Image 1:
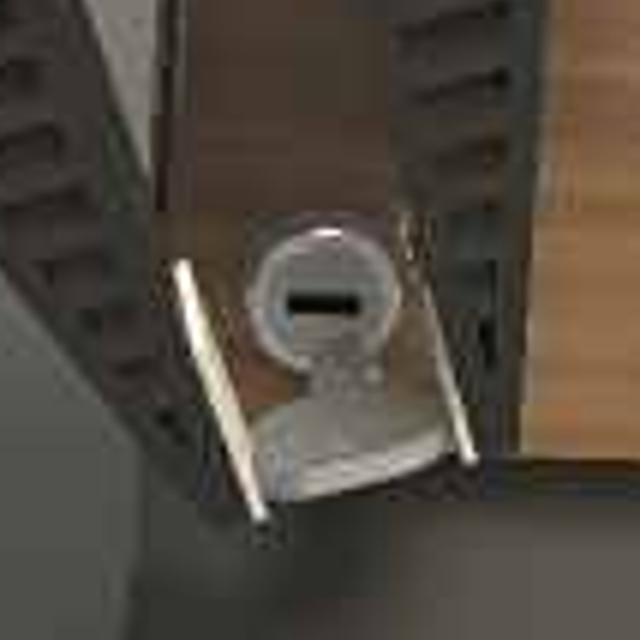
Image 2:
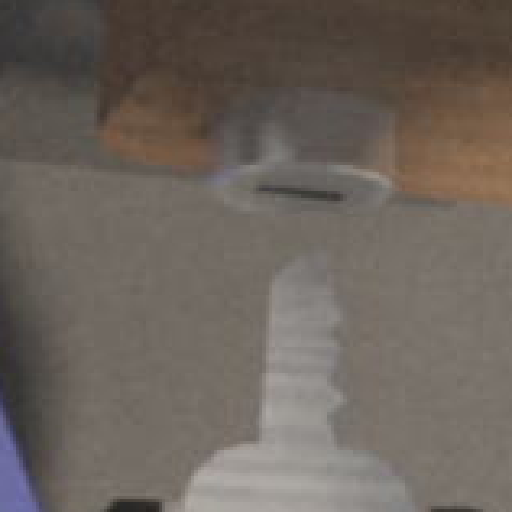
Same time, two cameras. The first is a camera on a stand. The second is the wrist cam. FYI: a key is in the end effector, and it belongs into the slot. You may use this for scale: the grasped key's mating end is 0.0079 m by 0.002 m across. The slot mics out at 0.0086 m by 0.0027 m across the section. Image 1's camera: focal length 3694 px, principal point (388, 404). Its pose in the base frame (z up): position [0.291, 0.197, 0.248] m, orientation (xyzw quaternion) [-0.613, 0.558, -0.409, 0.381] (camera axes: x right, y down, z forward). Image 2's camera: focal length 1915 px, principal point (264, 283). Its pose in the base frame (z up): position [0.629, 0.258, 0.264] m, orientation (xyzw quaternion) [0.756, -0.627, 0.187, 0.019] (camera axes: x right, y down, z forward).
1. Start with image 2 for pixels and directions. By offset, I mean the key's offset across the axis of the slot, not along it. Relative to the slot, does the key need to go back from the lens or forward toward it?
Forward toward the lens, 2.8 mm.
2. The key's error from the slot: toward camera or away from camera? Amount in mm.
Away from camera, 2.8 mm.
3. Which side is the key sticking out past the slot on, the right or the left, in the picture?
right
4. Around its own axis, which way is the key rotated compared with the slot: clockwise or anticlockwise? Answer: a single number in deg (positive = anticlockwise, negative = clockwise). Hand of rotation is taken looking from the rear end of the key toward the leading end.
19
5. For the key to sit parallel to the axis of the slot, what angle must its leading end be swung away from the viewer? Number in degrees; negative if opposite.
-2
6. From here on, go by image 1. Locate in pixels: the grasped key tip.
(346, 340)
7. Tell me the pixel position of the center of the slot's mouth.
(323, 304)
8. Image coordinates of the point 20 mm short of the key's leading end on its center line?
(349, 404)
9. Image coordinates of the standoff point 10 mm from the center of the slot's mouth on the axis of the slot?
(329, 336)
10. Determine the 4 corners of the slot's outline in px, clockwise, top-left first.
(287, 291), (362, 294), (360, 316), (285, 313)
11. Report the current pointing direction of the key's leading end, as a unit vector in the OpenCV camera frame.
[-0.03, -0.35, 0.93]
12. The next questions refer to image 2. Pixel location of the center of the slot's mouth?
(301, 192)
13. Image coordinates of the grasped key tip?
(315, 255)
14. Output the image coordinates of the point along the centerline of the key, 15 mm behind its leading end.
(305, 412)
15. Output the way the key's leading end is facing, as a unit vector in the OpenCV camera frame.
[0.07, -0.96, 0.26]
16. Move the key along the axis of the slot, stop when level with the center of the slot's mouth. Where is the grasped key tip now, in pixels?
(316, 201)
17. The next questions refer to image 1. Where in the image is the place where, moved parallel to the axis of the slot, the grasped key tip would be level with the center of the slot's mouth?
(343, 323)
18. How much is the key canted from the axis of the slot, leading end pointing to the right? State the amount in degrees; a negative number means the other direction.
3
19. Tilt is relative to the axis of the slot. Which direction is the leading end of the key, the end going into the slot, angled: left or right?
right
